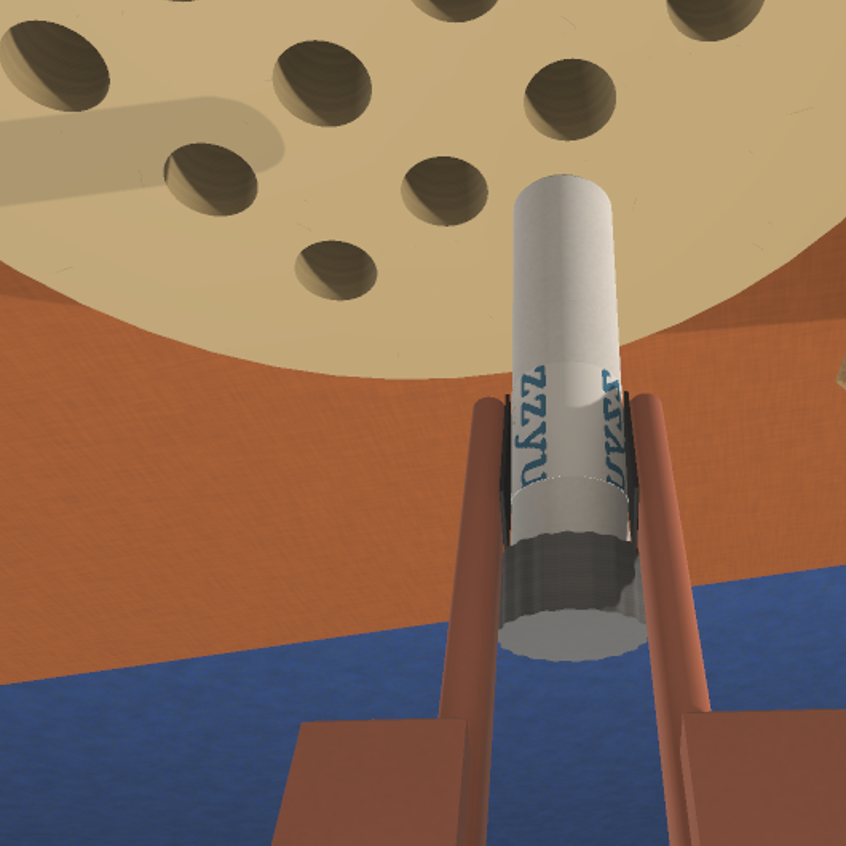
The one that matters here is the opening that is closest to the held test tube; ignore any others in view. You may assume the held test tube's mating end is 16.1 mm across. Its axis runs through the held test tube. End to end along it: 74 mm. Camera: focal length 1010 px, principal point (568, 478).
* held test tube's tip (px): (562, 206)
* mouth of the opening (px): (570, 101)
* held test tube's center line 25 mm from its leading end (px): (565, 329)
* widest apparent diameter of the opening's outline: 93 px
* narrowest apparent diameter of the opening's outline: 81 px
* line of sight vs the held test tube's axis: 46°
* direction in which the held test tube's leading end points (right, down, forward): [-0.02, -0.88, 0.48]
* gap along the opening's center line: 26.3 mm
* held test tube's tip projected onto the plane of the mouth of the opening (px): (550, 109)
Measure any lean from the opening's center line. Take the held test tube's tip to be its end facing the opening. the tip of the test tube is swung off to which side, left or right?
right
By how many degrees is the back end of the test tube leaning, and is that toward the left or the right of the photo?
4°, toward the left.
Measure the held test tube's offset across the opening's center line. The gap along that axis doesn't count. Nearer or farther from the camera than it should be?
farther
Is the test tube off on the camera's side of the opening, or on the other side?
the other side
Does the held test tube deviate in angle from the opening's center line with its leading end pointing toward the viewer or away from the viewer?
toward
